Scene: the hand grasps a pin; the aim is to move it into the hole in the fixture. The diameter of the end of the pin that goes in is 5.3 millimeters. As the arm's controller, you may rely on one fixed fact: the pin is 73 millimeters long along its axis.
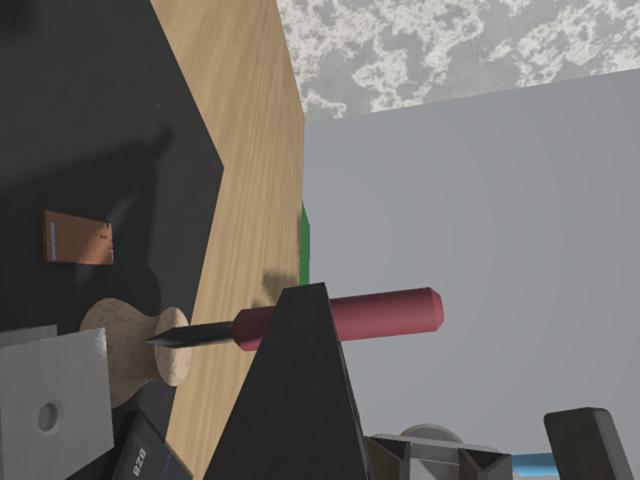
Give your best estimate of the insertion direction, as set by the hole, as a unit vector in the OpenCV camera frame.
[-0.98, 0.13, 0.13]
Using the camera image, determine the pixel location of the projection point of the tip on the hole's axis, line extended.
[126, 410]
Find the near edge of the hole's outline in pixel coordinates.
[41, 418]
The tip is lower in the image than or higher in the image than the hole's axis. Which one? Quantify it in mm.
higher, 15.4 mm
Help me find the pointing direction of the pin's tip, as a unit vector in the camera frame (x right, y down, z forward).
[-0.98, 0.14, 0.14]
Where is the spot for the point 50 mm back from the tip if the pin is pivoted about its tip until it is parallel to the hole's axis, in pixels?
[342, 320]
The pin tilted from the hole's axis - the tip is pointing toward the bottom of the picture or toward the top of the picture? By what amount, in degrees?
0 degrees
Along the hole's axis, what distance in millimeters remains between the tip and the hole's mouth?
18.8 mm
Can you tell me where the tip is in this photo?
[145, 341]
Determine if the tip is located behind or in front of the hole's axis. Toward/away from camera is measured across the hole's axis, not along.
behind
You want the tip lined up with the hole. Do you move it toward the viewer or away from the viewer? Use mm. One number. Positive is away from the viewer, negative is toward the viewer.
-7.5
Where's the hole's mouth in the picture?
[51, 416]
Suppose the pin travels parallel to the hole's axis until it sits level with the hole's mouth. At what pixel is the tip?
[76, 348]
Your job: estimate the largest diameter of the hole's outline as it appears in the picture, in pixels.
29 px
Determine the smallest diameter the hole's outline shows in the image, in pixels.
19 px
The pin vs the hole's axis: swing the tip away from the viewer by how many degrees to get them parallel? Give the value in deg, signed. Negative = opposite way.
-1
